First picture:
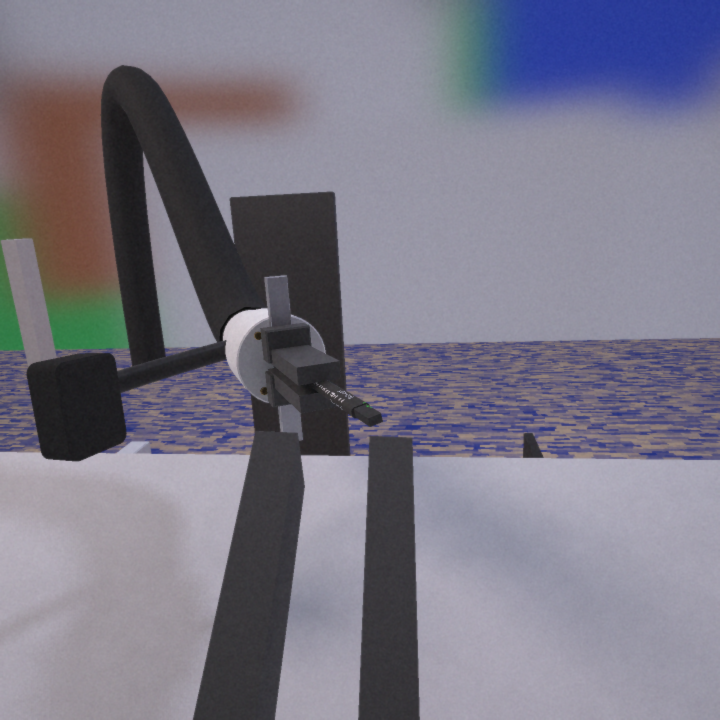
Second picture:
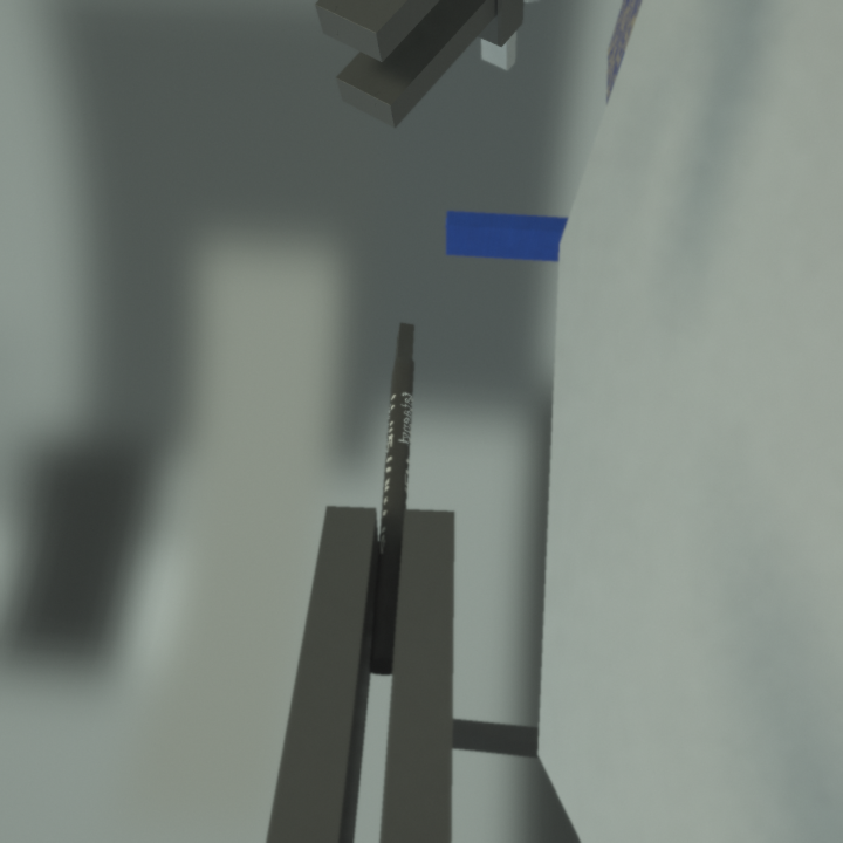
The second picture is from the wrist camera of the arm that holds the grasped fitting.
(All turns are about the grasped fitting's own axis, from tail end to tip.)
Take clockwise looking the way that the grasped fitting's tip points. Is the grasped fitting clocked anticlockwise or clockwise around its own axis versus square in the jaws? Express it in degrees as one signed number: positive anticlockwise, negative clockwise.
-10.4

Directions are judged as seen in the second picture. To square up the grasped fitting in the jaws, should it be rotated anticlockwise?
Yes
